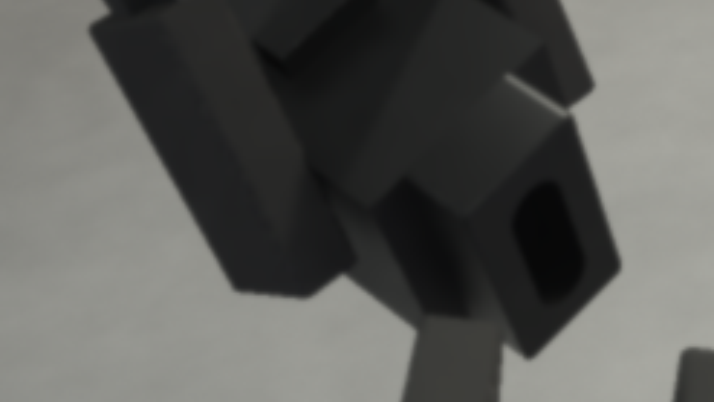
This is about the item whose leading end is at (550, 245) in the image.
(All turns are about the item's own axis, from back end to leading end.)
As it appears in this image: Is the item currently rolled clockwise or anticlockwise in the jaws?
Anticlockwise

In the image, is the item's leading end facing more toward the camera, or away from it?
Toward

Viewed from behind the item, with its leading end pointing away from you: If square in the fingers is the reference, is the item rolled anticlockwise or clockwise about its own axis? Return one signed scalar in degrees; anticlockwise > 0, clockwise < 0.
-15
